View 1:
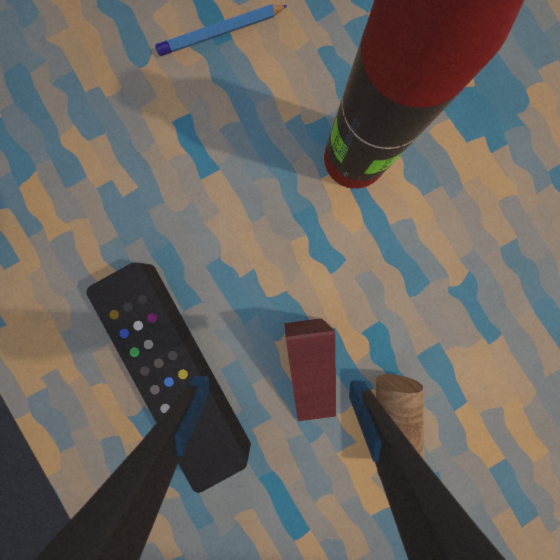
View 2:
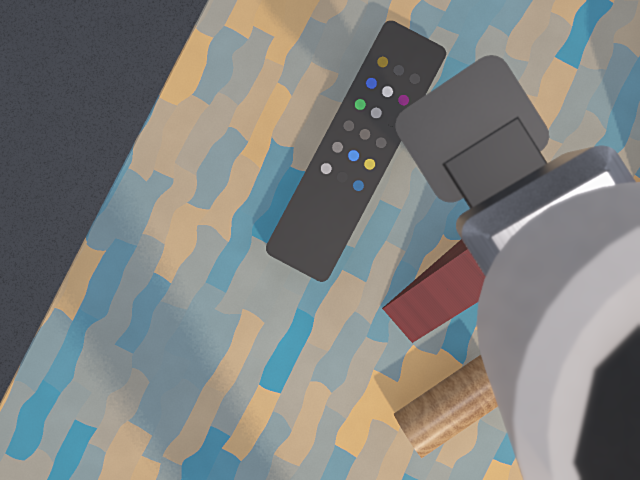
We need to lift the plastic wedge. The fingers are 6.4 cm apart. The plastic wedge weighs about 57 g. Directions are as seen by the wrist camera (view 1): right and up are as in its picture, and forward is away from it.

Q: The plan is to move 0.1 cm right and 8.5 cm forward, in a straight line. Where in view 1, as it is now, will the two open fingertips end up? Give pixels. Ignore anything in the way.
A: (242, 337) and (318, 339)

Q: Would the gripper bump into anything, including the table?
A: Yes.

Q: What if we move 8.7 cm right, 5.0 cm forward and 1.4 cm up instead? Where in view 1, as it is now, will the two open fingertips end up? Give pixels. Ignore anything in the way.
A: (359, 329) and (453, 331)

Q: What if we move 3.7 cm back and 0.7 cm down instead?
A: (169, 469) and (389, 476)

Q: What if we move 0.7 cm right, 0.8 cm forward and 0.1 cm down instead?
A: (229, 379) and (358, 383)

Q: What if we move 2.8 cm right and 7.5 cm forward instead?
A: (274, 340) and (355, 342)

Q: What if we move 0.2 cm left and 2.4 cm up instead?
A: (204, 331) and (344, 335)

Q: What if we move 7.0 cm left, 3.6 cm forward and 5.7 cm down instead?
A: (114, 449) and (218, 452)

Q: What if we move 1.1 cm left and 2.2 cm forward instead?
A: (202, 366) and (317, 369)
